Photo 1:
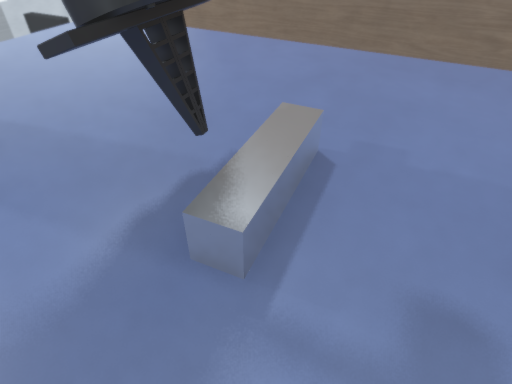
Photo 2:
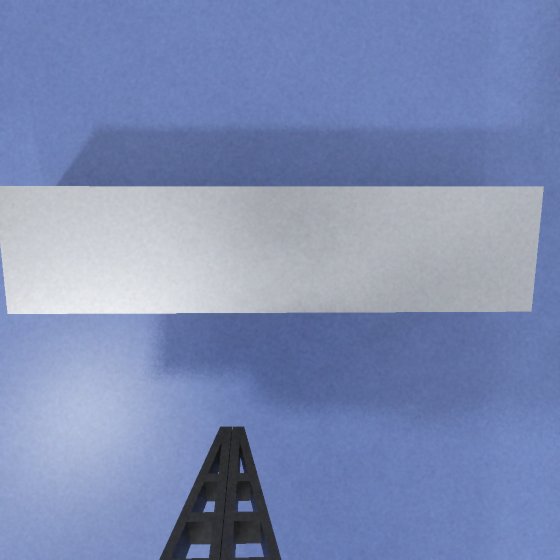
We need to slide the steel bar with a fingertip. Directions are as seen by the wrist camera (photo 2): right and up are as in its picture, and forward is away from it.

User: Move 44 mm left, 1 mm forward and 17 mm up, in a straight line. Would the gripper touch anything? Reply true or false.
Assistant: false

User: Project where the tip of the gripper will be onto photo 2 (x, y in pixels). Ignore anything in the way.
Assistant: [62, 365]
